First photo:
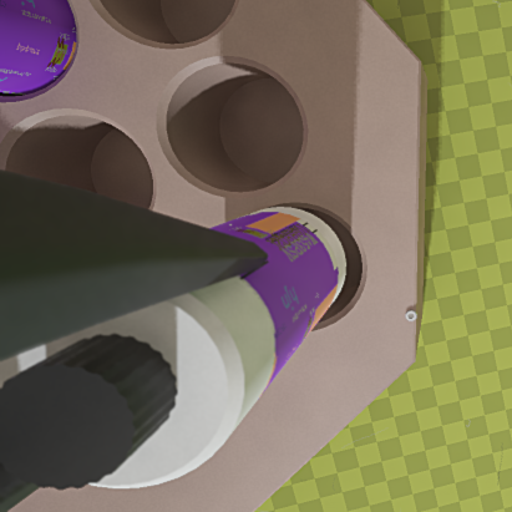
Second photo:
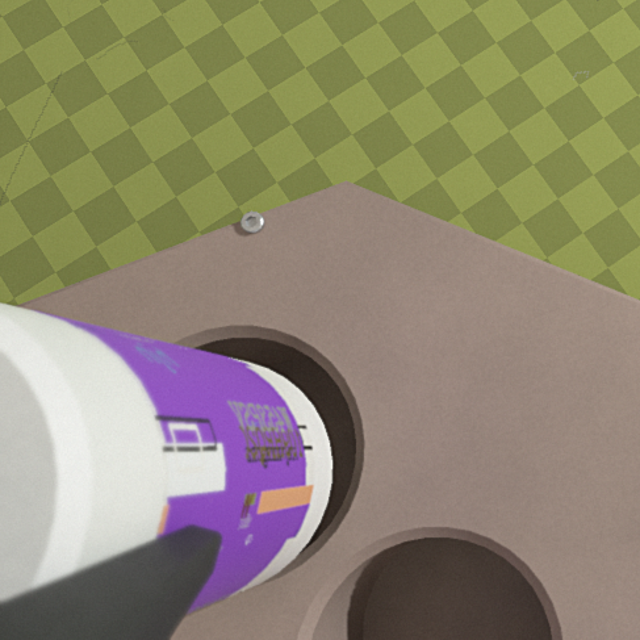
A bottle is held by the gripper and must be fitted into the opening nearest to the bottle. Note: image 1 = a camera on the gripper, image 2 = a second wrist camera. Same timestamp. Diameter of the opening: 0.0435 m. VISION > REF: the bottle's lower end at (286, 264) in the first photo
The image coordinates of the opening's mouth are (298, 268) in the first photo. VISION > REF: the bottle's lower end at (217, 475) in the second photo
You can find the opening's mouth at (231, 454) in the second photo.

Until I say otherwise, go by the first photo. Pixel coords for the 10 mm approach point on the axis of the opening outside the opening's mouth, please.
(289, 275)
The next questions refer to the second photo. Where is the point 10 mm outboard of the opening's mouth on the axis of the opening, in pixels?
(209, 454)
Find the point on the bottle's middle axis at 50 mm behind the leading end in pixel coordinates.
(68, 487)
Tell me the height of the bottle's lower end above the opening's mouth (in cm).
0.33 cm
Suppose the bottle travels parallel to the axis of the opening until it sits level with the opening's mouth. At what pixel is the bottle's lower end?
(224, 475)
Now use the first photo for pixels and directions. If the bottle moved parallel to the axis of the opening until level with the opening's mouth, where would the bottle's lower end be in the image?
(289, 262)
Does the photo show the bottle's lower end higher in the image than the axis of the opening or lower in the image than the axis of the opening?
higher
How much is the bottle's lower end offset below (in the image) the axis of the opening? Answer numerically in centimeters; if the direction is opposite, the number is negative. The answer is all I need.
-0.24
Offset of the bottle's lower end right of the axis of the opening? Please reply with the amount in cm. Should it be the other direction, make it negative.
-0.29
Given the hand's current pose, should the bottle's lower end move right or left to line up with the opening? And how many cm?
right, 0.29 cm
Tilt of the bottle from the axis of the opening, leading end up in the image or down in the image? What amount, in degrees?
0 deg
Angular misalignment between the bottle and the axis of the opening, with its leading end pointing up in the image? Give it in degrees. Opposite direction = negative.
0
